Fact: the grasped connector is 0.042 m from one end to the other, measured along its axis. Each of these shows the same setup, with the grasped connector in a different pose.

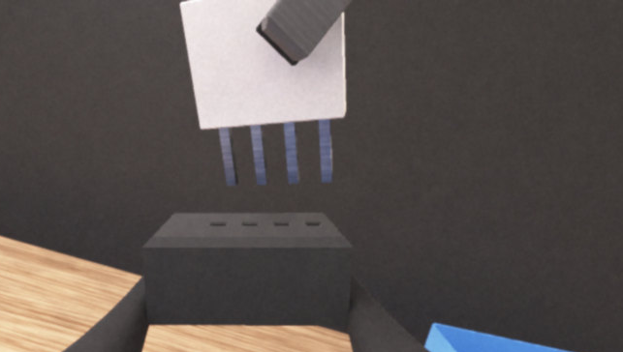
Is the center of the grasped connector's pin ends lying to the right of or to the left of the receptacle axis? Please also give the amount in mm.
Right, 3 mm

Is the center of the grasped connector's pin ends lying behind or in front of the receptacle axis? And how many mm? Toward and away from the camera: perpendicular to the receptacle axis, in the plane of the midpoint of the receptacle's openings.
Behind, 2 mm

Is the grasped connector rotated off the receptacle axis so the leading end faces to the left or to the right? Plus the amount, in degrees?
Right, 6 deg

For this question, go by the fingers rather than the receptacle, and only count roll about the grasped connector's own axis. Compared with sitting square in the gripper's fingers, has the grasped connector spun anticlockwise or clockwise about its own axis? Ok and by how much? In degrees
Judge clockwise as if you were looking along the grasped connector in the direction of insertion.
Clockwise, 28 deg
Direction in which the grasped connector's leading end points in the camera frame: [0.12, 0.91, 0.39]

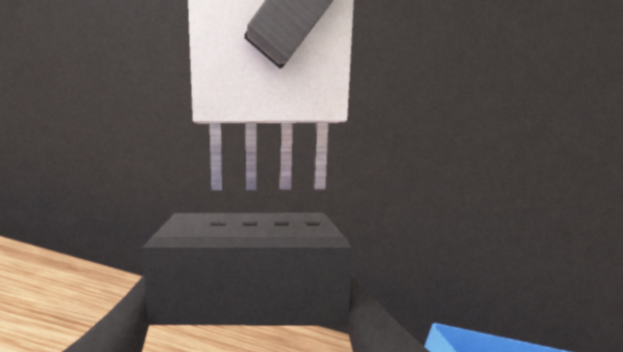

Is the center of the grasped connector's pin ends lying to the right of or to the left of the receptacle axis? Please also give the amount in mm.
0 mm

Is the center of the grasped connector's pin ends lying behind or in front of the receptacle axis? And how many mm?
In front, 5 mm

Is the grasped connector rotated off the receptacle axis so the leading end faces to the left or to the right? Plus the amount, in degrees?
0 deg

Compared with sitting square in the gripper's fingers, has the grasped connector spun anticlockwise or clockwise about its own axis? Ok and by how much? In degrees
0 deg
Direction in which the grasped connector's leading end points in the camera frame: [0.01, 0.97, 0.24]

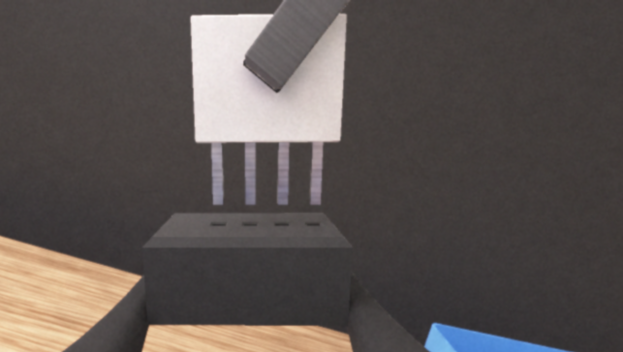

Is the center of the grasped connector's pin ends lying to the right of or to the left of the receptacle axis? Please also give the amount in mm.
0 mm

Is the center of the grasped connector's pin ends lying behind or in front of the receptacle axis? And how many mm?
0 mm

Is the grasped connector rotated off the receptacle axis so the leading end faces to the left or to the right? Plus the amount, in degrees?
0 deg

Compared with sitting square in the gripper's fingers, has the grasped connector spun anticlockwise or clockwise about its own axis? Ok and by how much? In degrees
0 deg
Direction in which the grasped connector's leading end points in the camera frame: [0.01, 0.97, 0.24]

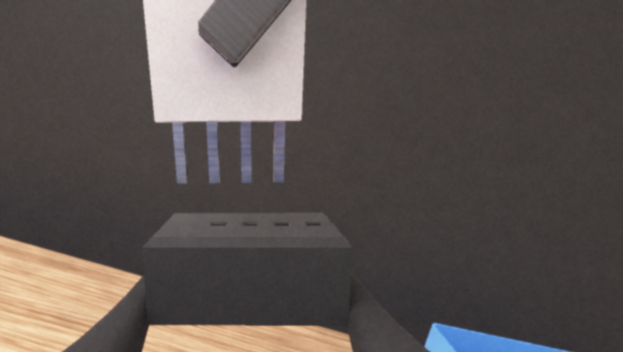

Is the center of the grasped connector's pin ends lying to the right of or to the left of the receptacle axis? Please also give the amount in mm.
Left, 9 mm

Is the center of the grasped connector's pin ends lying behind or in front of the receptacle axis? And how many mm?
Behind, 2 mm

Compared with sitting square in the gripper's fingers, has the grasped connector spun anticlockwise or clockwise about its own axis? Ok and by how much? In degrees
Anticlockwise, 1 deg
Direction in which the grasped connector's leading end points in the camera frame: [0.01, 0.93, 0.37]

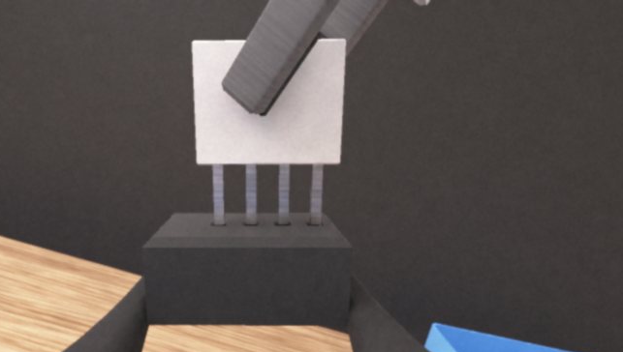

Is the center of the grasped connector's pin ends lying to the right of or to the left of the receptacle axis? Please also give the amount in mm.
0 mm

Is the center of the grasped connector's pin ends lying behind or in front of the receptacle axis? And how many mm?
0 mm

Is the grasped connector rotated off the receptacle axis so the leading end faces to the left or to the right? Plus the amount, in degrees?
0 deg

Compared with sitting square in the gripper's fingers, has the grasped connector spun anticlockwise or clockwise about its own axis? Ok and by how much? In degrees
Anticlockwise, 26 deg
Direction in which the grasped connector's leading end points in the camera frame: [0.01, 0.97, 0.24]

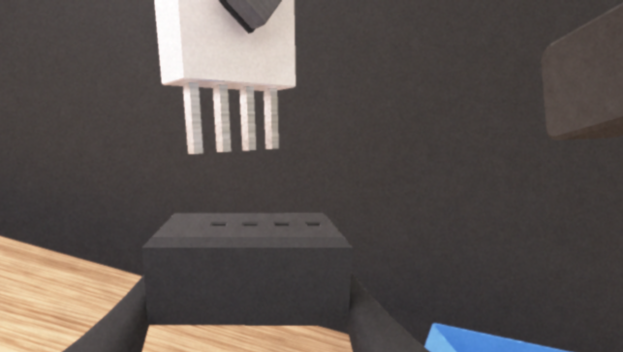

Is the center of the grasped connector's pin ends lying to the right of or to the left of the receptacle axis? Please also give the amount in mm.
Left, 7 mm

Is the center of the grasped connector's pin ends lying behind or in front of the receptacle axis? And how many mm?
Behind, 2 mm

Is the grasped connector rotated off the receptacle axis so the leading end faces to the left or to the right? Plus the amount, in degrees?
Right, 2 deg
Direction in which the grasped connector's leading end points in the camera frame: [0.04, 0.98, 0.22]

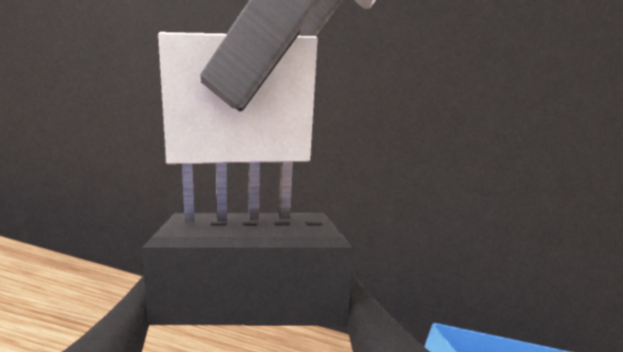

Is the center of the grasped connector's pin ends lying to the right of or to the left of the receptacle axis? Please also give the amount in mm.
Left, 7 mm

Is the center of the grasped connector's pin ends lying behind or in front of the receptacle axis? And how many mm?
0 mm

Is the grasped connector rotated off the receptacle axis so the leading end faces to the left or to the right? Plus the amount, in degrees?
Left, 1 deg

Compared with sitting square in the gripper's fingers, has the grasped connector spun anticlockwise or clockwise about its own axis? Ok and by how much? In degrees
Anticlockwise, 18 deg
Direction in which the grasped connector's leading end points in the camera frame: [-0.01, 0.94, 0.33]

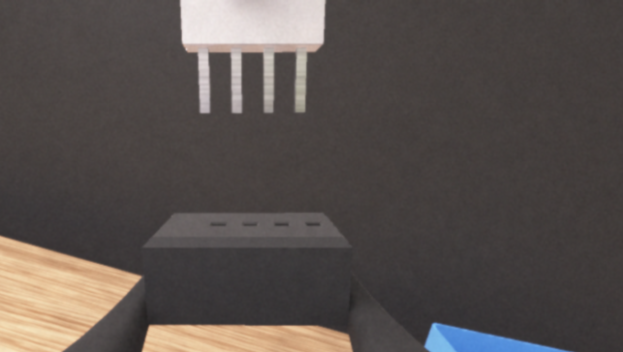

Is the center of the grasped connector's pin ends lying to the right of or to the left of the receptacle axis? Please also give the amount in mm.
Left, 4 mm

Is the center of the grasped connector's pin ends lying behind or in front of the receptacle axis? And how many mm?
Behind, 8 mm

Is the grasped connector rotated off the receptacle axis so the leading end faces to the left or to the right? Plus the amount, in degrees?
0 deg
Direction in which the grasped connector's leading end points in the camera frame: [0.01, 0.97, 0.24]
